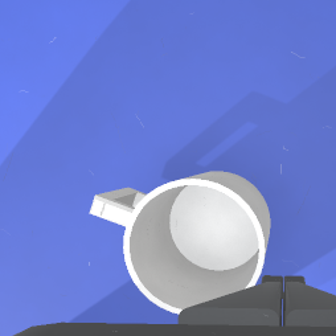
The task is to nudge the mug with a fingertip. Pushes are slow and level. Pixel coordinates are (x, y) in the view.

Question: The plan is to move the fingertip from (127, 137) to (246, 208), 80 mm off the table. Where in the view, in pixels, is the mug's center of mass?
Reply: (202, 229)

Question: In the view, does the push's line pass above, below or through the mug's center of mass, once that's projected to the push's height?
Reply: Above it

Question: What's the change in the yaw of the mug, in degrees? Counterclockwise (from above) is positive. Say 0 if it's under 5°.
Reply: -40
